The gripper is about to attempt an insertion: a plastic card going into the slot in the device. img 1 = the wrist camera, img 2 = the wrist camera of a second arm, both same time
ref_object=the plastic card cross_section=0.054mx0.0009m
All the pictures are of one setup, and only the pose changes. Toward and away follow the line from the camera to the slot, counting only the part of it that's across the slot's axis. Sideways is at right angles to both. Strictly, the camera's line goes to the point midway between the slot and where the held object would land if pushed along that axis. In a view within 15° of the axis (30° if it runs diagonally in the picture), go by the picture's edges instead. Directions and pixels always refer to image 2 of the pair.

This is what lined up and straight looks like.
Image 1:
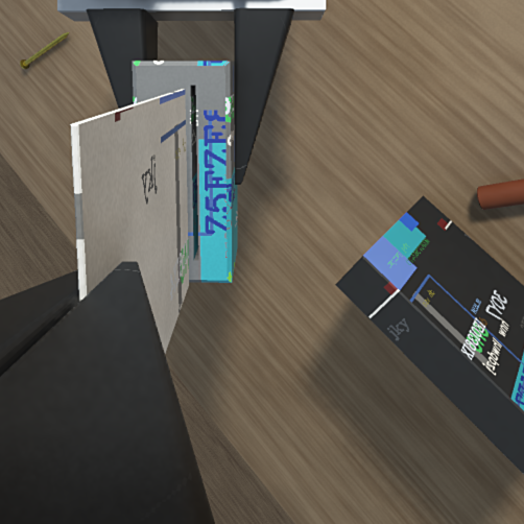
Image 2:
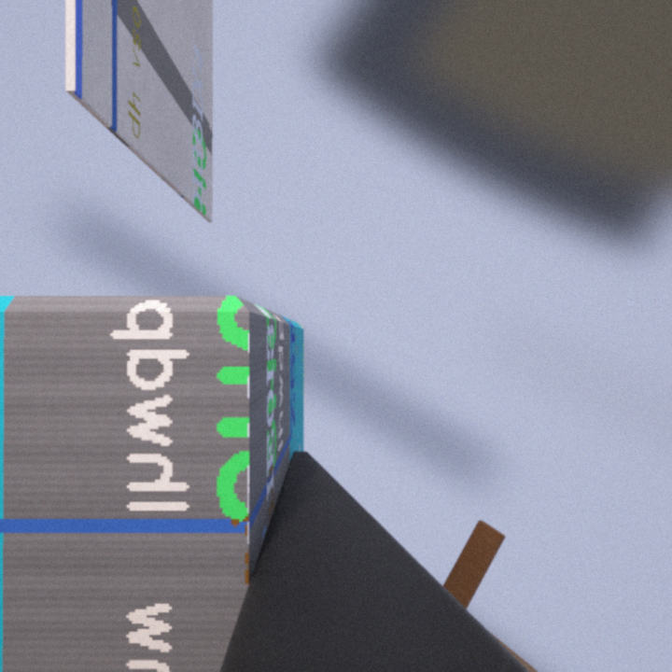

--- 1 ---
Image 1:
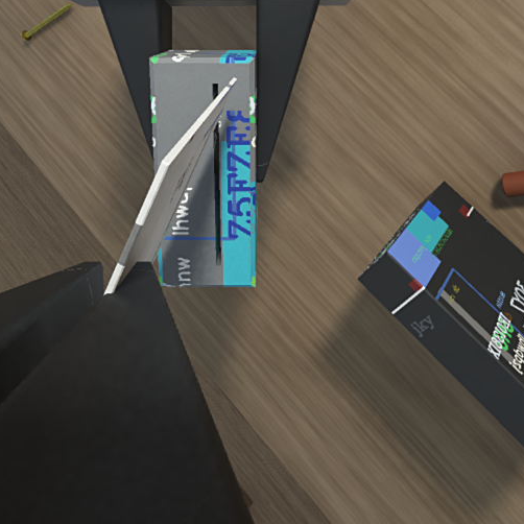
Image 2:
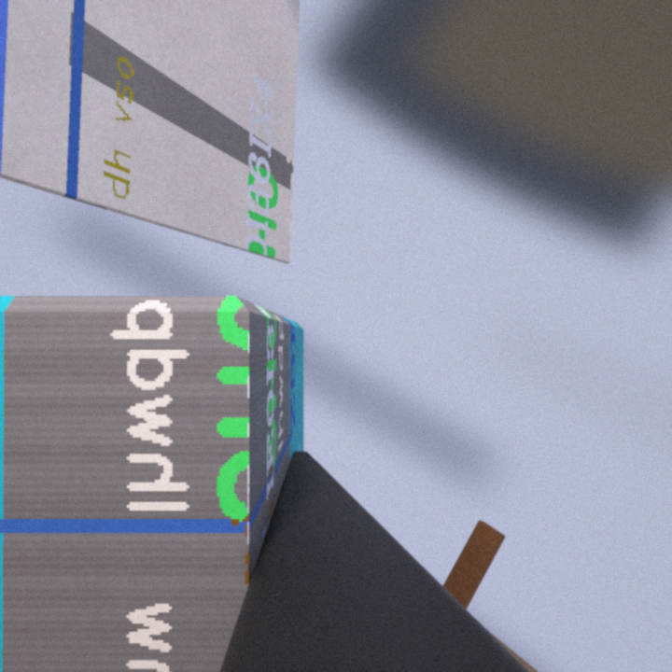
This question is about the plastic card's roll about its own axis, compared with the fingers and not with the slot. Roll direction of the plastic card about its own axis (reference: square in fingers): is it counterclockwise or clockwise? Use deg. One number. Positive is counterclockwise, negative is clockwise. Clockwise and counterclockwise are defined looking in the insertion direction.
-25

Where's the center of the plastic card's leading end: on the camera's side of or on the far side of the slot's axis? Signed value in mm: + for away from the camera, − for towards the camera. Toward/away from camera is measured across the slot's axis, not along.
-6.8

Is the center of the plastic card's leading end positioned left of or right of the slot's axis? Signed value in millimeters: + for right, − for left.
3.2
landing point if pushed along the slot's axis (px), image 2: (188, 312)
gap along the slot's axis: 10.9 mm

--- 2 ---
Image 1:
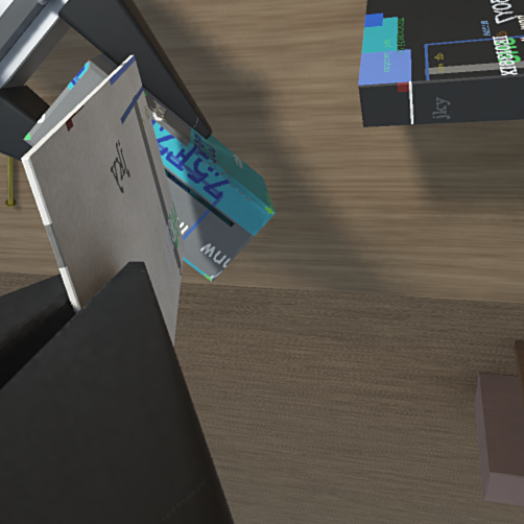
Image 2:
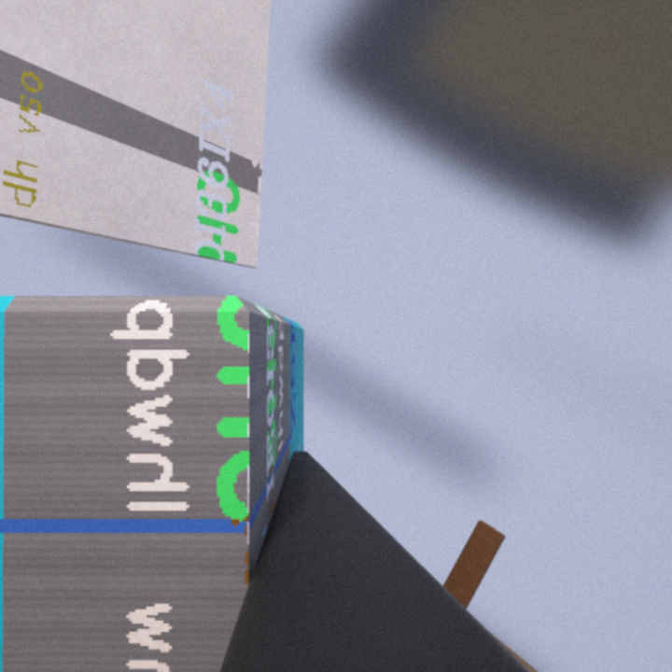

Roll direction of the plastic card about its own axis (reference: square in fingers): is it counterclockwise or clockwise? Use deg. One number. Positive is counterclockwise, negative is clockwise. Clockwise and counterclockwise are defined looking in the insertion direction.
11

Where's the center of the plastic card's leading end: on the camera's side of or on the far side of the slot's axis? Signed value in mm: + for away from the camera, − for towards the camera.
-2.1

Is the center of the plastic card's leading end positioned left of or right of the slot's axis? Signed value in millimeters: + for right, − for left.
-6.6
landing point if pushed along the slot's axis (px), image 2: (116, 313)
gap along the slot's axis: 10.3 mm

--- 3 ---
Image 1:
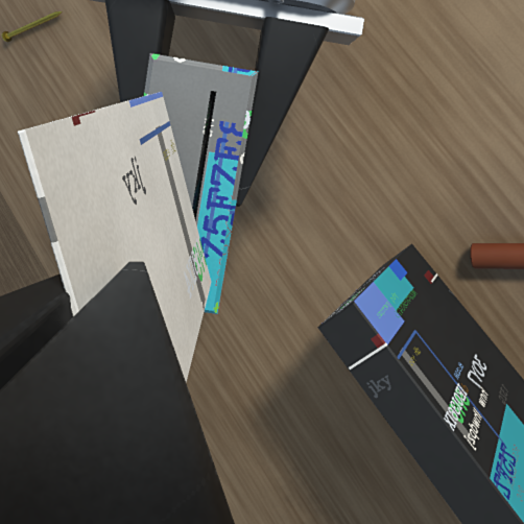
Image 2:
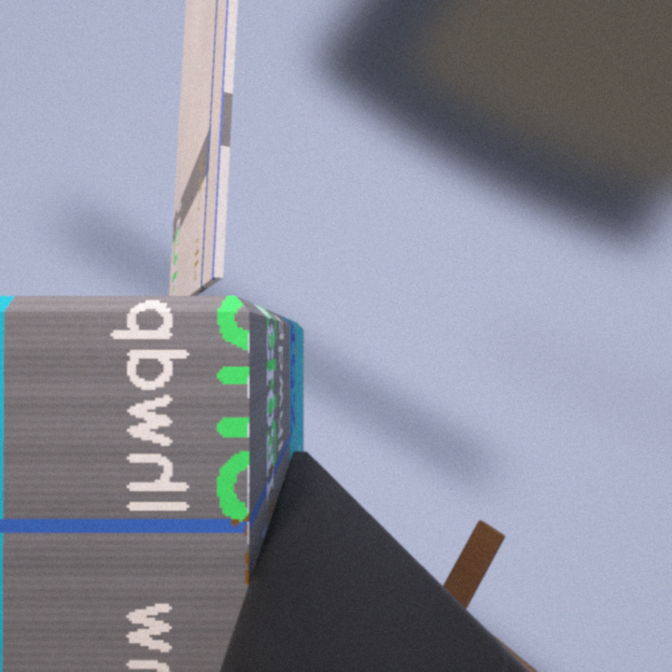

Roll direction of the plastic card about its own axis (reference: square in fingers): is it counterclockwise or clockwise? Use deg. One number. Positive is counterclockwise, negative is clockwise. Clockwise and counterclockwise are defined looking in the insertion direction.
13

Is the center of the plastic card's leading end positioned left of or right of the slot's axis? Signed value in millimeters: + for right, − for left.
3.0
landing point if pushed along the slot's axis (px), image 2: (186, 314)
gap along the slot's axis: 2.0 mm
